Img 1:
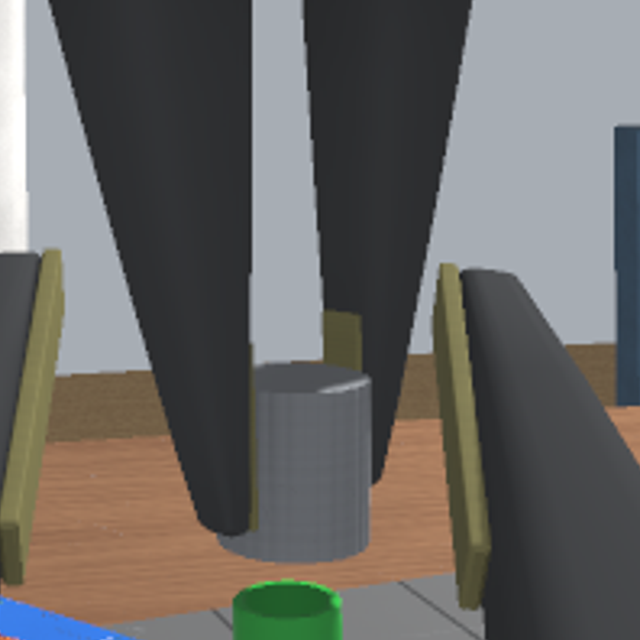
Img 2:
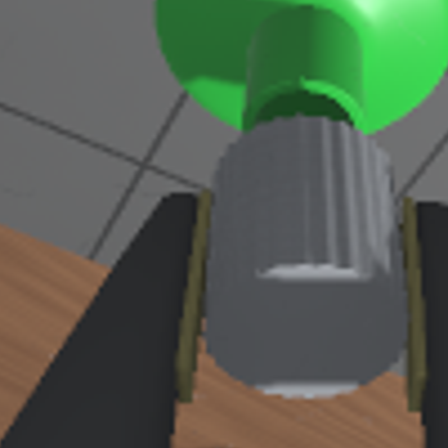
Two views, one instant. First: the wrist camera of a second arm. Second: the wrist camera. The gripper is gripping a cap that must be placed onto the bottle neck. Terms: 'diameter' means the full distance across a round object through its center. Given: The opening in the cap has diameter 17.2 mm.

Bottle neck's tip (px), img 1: [286, 598]
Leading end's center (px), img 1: [292, 539]
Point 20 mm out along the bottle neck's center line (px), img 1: [282, 465]
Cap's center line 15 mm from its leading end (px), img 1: [292, 438]
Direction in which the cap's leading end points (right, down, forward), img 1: [0.01, 1.00, 0.07]
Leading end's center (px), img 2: [303, 186]
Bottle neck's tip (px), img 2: [303, 131]
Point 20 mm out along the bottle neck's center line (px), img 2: [299, 240]
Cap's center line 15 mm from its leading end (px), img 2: [305, 275]
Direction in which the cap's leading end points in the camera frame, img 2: [0.04, -0.63, 0.78]
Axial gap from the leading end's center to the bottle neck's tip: 9.1 mm
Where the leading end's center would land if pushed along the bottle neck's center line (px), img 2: [304, 139]
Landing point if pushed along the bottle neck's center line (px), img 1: [294, 600]
